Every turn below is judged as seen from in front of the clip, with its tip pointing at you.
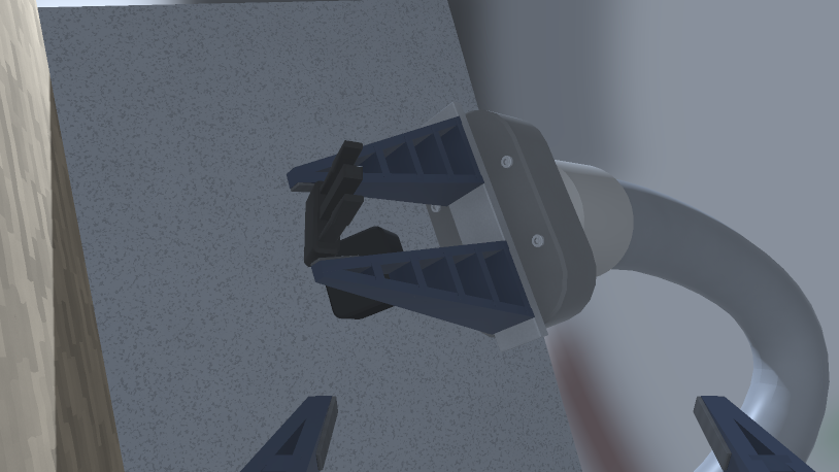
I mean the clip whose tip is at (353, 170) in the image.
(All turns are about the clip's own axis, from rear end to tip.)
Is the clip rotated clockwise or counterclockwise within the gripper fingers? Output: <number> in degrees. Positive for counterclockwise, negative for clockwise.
-16

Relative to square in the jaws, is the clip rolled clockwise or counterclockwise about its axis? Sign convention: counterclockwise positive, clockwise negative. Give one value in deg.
-16
